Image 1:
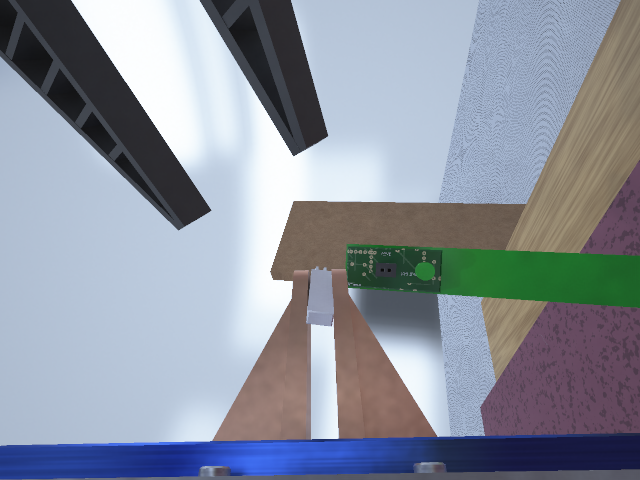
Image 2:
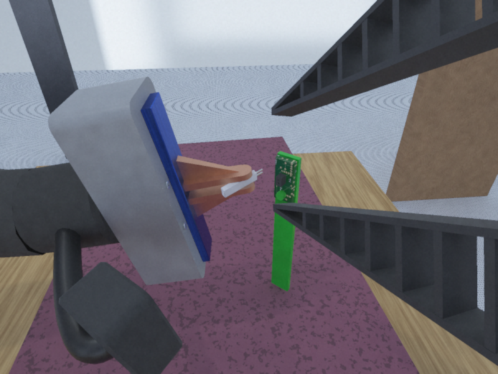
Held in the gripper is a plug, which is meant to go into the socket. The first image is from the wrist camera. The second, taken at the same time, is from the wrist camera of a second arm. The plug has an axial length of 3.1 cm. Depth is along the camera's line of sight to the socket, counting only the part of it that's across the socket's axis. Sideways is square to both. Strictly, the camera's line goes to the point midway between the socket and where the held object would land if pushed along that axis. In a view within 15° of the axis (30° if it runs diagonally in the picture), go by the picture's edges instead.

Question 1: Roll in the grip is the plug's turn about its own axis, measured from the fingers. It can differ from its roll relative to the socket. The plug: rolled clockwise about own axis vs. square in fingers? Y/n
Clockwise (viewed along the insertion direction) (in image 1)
yes

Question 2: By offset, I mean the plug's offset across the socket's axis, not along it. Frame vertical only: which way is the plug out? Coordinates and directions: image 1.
Toward the top

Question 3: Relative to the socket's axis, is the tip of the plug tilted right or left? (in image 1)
left

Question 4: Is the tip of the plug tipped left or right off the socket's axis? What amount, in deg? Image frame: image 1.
left, 10 degrees

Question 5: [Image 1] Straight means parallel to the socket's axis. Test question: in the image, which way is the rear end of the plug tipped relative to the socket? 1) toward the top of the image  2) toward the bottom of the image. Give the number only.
2

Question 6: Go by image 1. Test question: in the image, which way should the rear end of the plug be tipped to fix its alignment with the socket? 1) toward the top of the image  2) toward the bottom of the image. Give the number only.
1

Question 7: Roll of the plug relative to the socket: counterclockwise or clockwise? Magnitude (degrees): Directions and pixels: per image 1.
clockwise, 7 degrees

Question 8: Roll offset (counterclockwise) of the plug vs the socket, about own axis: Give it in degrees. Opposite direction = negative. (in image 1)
-7
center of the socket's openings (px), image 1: (385, 270)
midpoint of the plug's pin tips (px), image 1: (321, 267)
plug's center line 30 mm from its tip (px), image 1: (320, 316)
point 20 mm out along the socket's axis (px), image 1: (386, 274)
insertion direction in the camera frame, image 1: [0.20, 0.01, 0.98]
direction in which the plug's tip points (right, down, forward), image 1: [0.02, -0.32, 0.95]
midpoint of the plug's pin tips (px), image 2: (262, 170)
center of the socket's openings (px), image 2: (278, 181)
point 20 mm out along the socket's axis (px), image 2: (263, 194)
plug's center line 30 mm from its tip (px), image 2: (224, 192)
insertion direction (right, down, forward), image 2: [0.60, -0.44, 0.67]
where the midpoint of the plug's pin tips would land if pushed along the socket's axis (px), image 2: (280, 157)
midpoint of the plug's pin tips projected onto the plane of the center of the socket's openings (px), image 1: (331, 264)

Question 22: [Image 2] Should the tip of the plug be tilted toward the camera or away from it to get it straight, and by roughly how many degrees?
Away from the camera, 21°

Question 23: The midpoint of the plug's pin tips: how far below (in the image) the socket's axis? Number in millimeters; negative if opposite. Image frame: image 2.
-13.0

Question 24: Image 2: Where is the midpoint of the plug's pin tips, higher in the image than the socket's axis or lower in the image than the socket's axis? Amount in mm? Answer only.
higher, 13.0 mm
